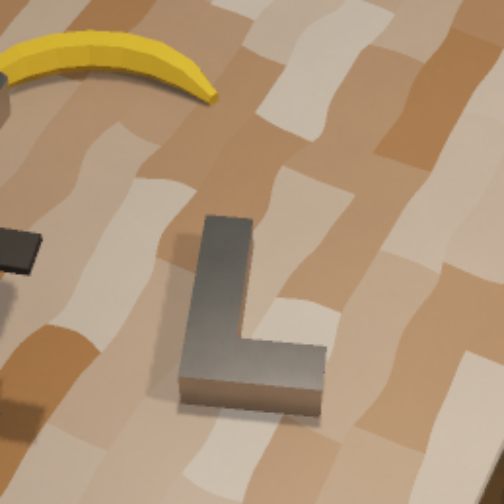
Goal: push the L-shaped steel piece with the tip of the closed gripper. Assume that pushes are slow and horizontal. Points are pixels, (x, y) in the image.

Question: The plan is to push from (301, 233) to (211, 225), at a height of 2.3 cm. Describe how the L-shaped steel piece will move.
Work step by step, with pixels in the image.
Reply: In the image, it goes mostly left.
The center of mass is at (236, 329). Projected to the push's height, it's at (235, 322).
The push's line passes above the center of mass.
Pushing left, above the center of mass, turns it counterclockwise.
Answer: It slides, and turns counterclockwise by about 20° (seen from above).
